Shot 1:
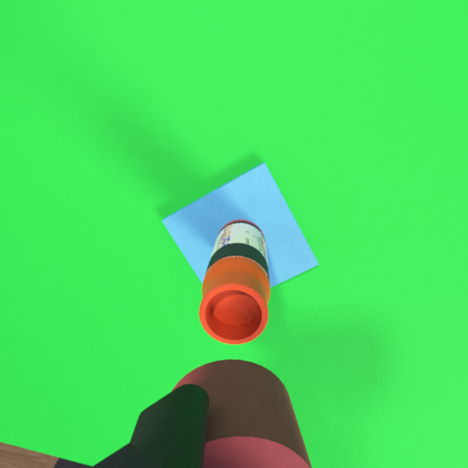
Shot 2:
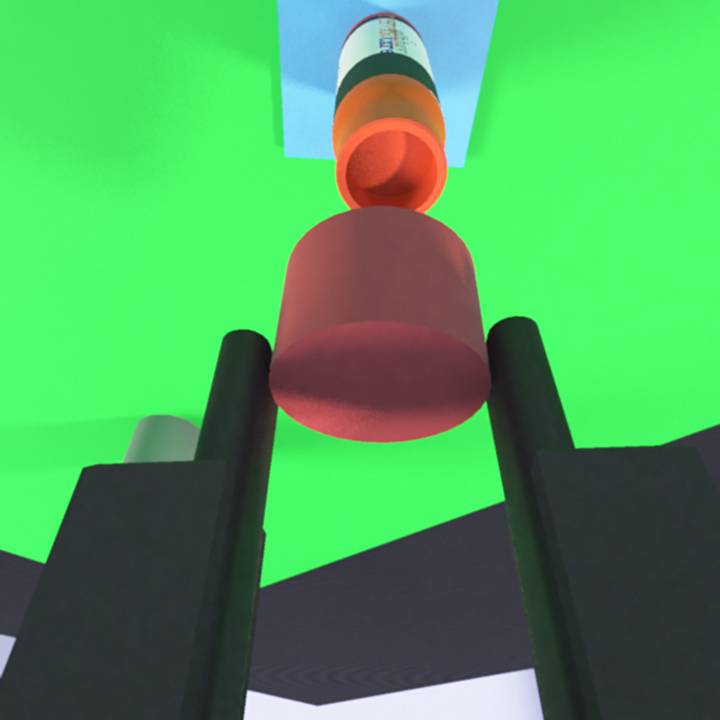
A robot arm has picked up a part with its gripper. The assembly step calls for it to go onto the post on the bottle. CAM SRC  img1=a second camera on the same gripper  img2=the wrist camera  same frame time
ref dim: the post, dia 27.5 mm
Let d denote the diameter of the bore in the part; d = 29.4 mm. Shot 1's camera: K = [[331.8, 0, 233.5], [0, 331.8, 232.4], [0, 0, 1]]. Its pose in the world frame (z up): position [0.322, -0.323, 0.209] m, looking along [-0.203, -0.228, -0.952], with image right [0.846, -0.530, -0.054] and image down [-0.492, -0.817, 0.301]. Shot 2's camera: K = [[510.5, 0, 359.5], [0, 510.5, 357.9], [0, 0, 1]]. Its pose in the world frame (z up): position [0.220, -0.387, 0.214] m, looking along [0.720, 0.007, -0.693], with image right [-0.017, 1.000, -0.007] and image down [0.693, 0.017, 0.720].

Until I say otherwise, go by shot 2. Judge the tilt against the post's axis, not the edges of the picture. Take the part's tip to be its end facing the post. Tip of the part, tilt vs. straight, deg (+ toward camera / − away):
7.5°
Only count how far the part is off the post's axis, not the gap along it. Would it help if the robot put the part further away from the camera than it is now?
Yes
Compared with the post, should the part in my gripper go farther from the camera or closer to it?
It should go farther from the camera.
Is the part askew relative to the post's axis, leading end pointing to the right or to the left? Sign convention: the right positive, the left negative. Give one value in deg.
1.9
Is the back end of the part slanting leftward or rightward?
It slants leftward.
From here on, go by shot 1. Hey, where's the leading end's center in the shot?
[228, 413]
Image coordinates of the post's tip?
[233, 315]
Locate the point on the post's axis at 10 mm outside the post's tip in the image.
[231, 330]
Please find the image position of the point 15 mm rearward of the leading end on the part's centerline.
[232, 464]
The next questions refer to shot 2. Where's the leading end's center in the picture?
[379, 282]
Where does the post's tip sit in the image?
[391, 176]
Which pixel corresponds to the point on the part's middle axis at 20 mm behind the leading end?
[379, 371]
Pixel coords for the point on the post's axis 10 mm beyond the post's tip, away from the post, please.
[392, 196]
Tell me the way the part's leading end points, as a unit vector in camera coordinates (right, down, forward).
[0.03, -0.81, 0.59]
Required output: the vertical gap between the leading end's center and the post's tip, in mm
43 mm
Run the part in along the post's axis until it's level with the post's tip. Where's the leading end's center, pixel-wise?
[376, 172]
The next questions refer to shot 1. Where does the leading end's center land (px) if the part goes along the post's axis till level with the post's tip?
[236, 323]
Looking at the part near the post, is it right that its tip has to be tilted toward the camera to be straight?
Yes
